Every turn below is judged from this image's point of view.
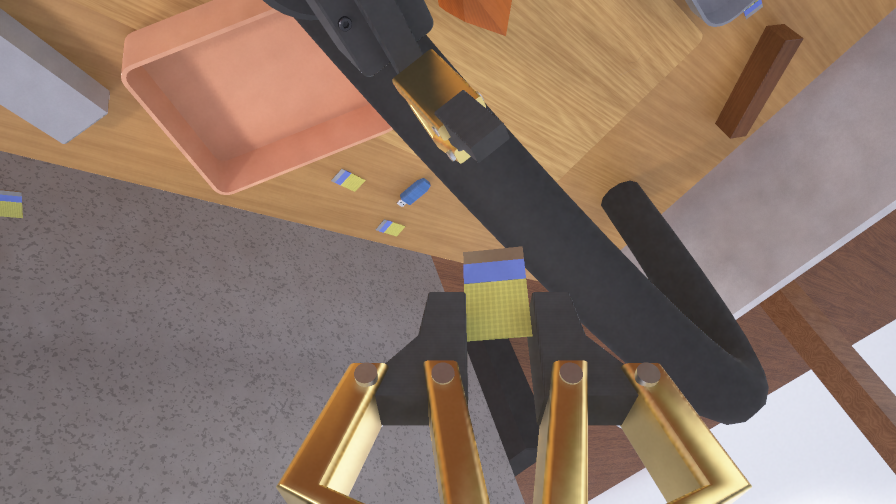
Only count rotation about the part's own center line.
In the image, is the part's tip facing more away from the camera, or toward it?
Away
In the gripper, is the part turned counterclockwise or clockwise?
Counterclockwise
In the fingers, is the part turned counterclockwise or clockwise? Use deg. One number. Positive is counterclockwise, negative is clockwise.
9
